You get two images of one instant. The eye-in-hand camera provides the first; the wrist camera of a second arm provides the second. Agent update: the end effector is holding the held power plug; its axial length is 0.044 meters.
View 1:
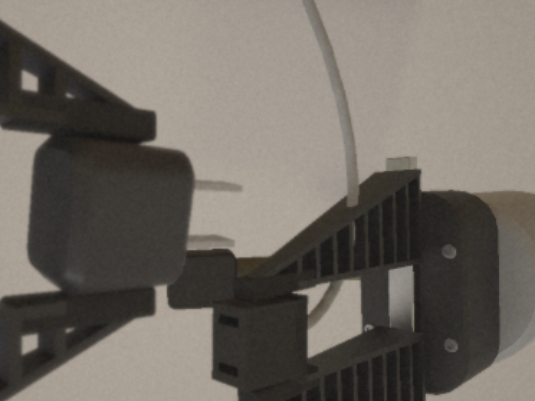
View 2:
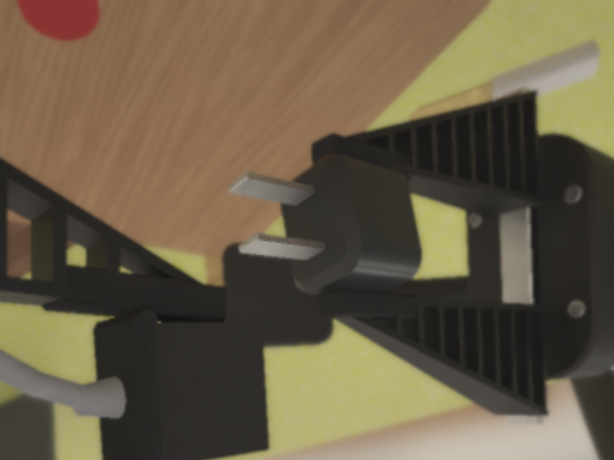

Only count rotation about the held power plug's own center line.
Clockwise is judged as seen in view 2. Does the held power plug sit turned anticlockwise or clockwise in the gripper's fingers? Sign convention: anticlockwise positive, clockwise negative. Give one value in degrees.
+10.8

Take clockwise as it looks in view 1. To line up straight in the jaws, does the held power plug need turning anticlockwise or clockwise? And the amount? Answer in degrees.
Anticlockwise, 10.8°

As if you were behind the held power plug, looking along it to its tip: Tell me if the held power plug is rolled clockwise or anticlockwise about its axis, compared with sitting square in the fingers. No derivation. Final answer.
Clockwise
